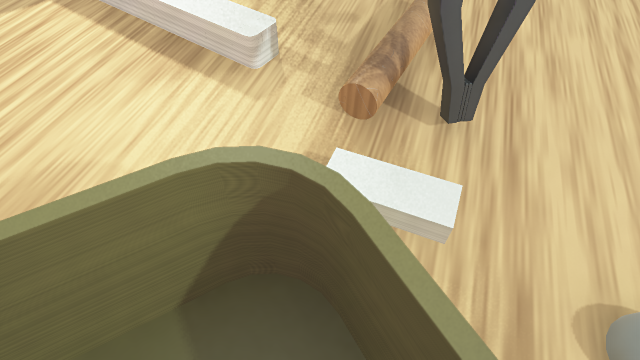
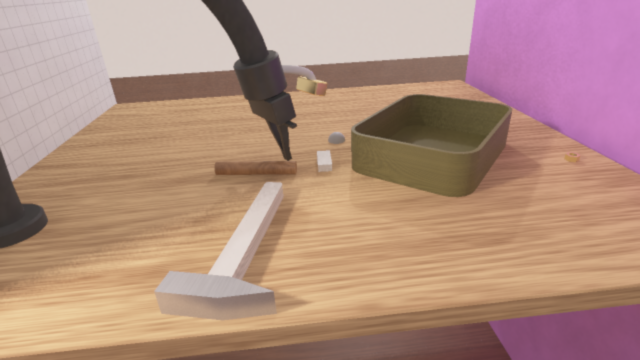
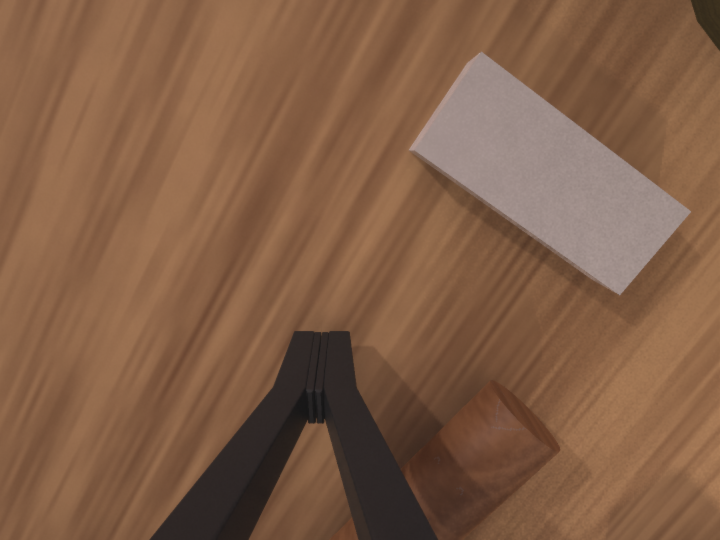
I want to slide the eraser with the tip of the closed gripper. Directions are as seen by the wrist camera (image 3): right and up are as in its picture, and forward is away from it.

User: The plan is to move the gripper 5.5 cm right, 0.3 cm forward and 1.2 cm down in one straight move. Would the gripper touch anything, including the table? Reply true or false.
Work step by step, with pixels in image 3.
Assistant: Path of the gripper's tip: (322, 346) to (528, 388)
Height above the table: 0.6 cm to 0.6 cm
After 3.3 cm, a finger hits the rod at (478, 409).
Answer: true
